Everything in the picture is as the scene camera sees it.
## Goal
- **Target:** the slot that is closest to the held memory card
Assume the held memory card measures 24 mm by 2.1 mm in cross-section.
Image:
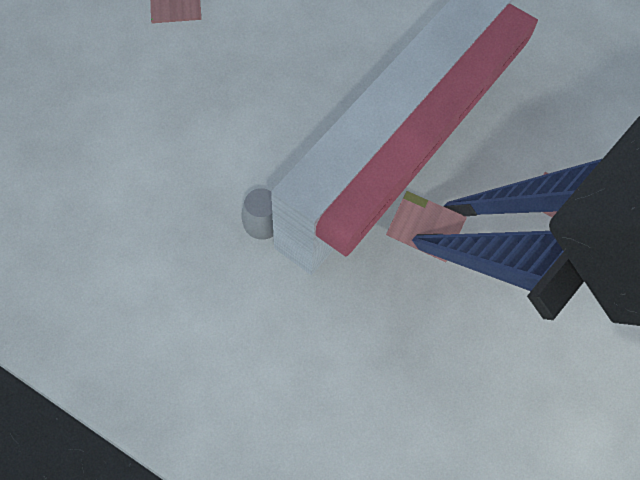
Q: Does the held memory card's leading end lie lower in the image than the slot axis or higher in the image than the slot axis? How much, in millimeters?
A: Higher, 6.6 mm
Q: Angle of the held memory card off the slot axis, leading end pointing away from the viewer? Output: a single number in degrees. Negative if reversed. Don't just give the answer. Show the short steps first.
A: If it were straight, the held memory card would be seen about 79° from end-on
It's seen about 82° from end-on
Its rear end leans 82 - 79 = 3° away from the viewer, so its leading end points toward the viewer
Answer: -3
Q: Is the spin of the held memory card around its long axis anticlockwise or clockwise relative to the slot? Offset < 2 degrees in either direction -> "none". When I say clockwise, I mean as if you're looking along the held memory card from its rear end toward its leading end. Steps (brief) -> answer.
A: Across its leading end, its midline runs from (385, 235) to (406, 190)
Matched to the slot, that would run from (385, 232) to (406, 194)
So it's rolled about 24° anticlockwise
Answer: Anticlockwise
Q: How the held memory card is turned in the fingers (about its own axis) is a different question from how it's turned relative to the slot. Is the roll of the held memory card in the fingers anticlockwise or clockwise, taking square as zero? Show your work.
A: Across its leading end, its midline runs from (385, 235) to (406, 190)
Square in the fingers, that would run from (385, 232) to (406, 194)
So it's rolled about 24° anticlockwise
Answer: Anticlockwise
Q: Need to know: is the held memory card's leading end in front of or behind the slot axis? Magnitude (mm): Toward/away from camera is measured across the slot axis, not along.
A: Unclear from this view: somewhere between 5.0 mm in front and 6.0 mm behind. I'd look again from closer, or from another side.
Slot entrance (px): (376, 215)
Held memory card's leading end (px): (396, 212)
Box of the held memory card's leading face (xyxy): [385, 190, 406, 235]
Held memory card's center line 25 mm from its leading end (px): (443, 233)
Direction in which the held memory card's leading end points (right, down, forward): [-0.88, -0.42, 0.21]
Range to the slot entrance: 37.8 cm
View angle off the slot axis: 78 degrees
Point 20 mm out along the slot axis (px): (410, 238)
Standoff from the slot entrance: 7.0 mm
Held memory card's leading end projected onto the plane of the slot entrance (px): (384, 205)
